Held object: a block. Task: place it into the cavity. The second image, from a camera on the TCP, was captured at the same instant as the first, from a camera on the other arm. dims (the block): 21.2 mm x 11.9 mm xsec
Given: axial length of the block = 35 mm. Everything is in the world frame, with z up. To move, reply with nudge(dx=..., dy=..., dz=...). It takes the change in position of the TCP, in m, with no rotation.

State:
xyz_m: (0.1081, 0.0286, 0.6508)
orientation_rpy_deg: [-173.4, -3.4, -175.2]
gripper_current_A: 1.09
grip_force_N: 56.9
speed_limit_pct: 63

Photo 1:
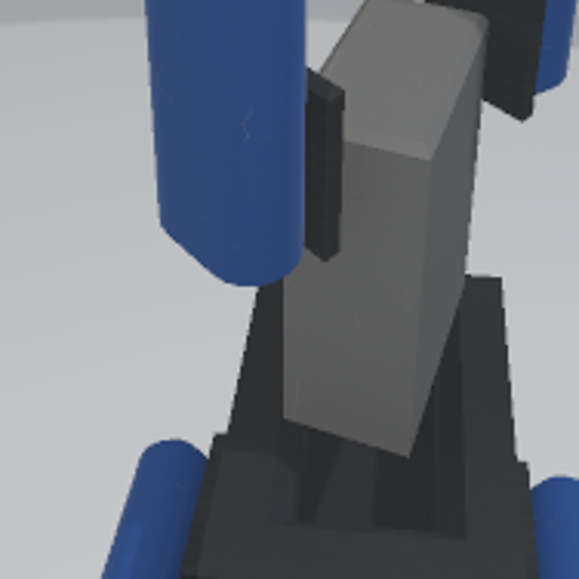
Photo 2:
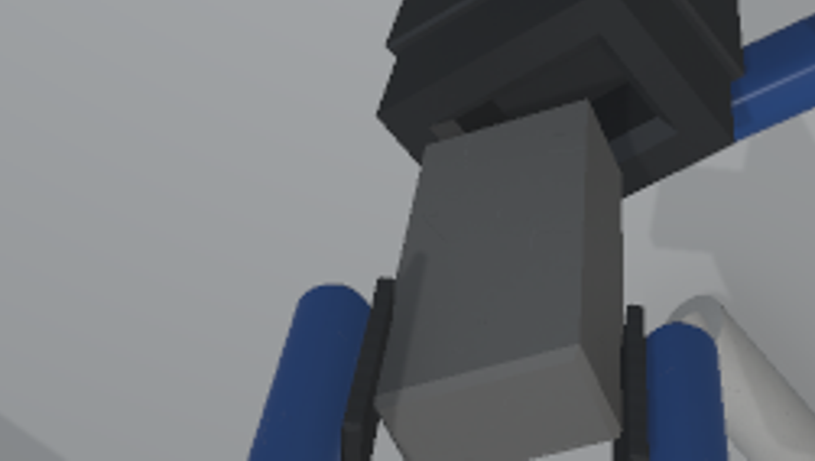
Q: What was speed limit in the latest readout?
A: 63%
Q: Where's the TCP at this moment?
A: (0.1081, 0.0286, 0.6508)
